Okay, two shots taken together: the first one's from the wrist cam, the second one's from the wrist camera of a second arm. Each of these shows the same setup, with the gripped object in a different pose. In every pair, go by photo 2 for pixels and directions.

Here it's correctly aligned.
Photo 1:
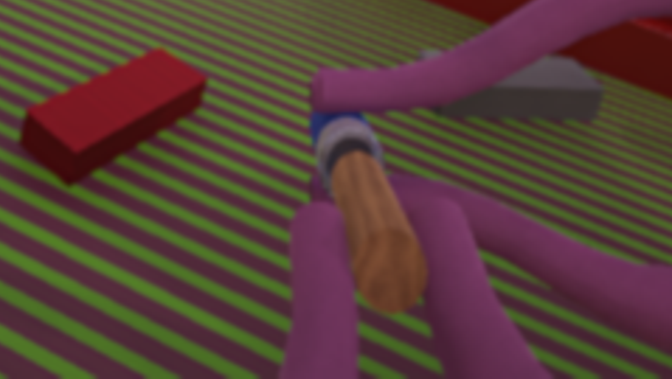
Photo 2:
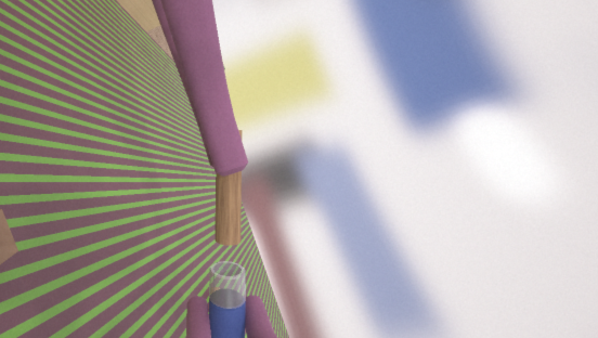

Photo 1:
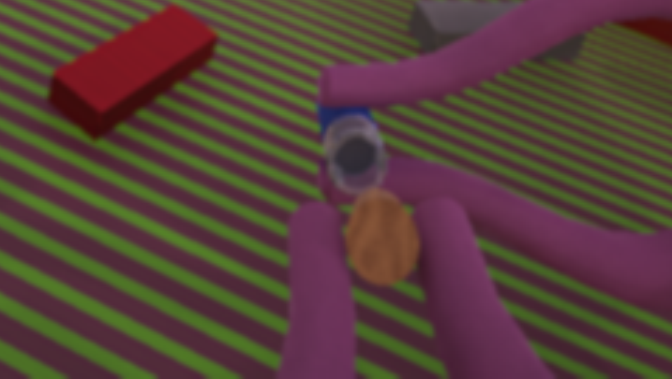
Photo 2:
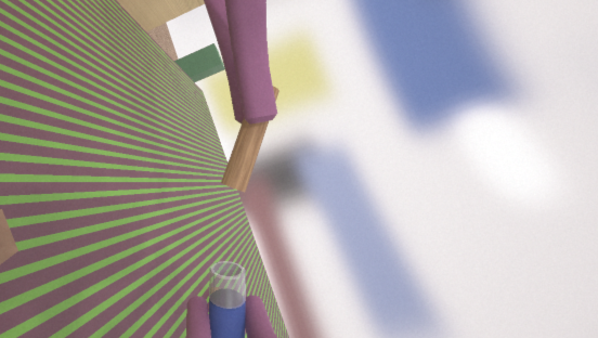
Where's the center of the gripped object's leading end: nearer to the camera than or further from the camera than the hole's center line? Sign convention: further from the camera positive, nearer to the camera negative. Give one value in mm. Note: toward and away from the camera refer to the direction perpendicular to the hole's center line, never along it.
-0.2
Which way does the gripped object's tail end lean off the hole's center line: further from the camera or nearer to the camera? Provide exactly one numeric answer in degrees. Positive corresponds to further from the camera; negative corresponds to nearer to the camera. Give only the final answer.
10
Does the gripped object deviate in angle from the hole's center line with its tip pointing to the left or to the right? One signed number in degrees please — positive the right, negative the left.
-19
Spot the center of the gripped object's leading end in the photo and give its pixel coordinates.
[232, 187]
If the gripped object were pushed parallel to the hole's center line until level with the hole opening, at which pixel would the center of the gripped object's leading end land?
[231, 269]

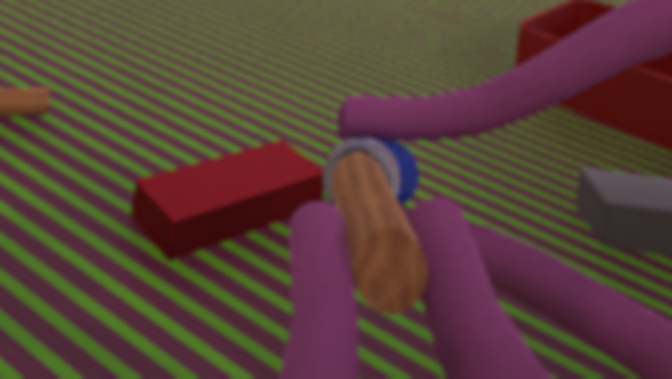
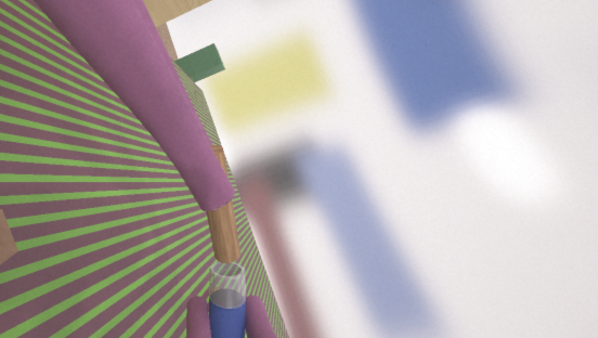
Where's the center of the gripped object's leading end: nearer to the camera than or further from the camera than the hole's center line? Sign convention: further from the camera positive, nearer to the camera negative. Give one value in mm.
-1.4
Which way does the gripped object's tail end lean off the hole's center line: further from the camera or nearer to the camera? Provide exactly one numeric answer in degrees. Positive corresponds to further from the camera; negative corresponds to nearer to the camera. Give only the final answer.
-19
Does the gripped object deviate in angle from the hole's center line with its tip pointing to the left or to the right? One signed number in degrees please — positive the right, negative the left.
9
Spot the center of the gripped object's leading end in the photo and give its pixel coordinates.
[227, 253]
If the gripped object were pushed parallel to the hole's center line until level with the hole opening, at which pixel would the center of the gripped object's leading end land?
[227, 271]

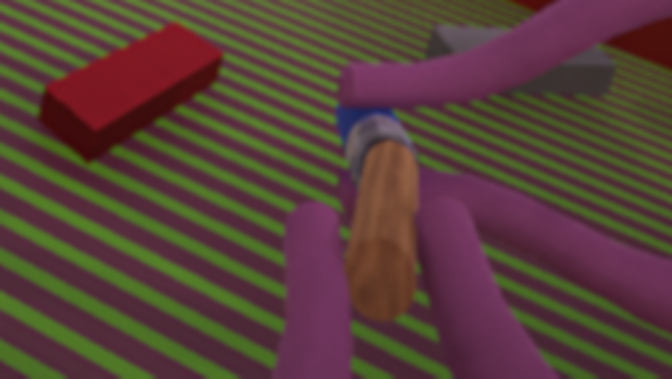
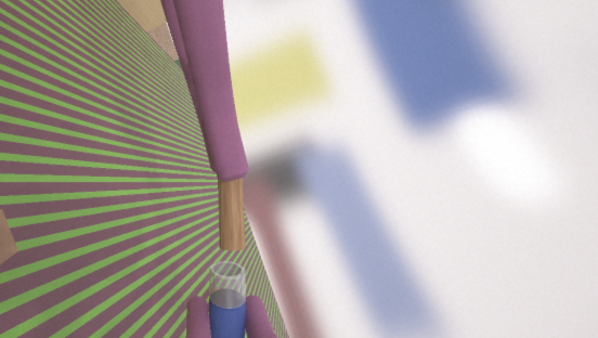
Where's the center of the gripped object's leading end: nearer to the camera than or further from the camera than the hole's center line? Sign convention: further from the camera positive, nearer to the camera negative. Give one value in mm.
0.3
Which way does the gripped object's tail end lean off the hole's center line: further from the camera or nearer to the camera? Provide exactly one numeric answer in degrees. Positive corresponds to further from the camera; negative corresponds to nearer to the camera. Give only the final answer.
10
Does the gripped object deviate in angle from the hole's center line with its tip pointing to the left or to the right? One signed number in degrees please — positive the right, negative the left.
3
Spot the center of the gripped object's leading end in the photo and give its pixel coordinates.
[232, 247]
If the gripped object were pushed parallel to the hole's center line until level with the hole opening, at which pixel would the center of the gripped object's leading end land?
[232, 269]

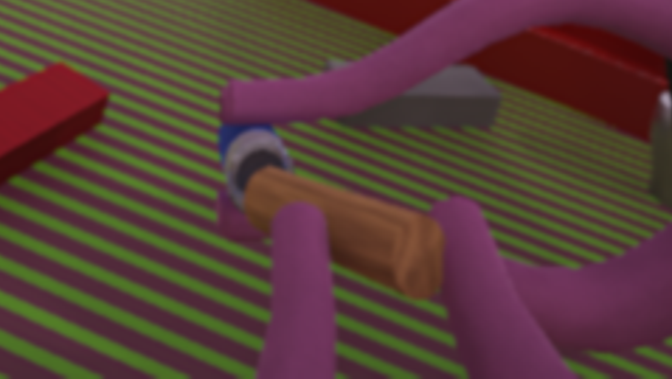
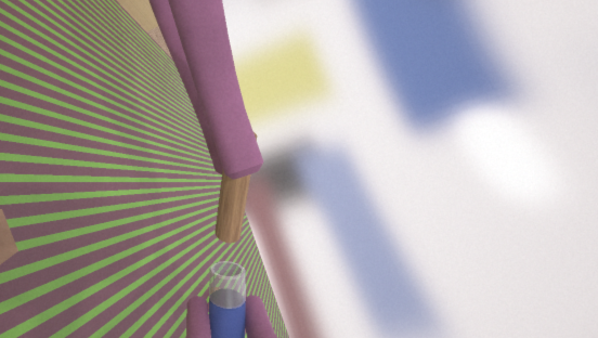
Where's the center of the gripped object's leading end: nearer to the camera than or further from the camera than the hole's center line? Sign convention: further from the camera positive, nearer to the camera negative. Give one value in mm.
0.3
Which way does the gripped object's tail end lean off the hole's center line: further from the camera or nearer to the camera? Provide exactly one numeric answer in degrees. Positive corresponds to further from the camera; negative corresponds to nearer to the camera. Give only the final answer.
-23
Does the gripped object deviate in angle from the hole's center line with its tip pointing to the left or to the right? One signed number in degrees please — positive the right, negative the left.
-6
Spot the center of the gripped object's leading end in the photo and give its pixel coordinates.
[227, 233]
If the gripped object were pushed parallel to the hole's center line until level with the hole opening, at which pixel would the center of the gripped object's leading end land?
[227, 268]

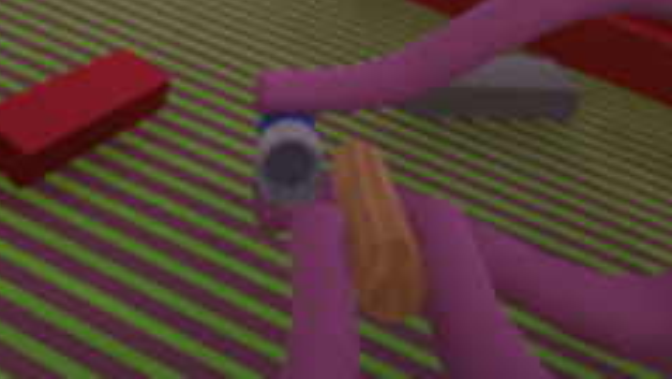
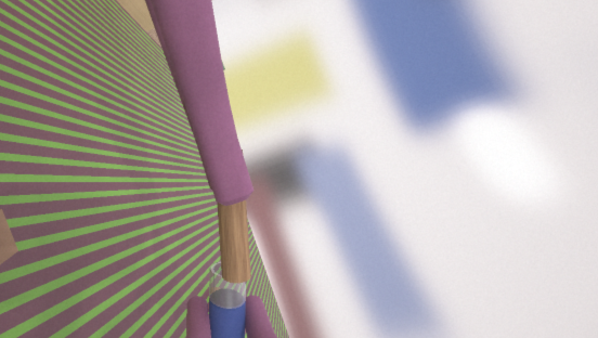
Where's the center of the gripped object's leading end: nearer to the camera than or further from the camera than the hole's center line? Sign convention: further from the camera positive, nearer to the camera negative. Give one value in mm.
-11.6
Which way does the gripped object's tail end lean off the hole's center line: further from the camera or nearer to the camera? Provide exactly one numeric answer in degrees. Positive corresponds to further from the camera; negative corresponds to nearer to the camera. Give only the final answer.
-1
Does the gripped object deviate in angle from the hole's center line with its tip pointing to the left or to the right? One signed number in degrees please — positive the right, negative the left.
4
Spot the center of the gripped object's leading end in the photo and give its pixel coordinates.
[236, 275]
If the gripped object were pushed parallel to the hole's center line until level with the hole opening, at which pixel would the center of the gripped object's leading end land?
[236, 287]
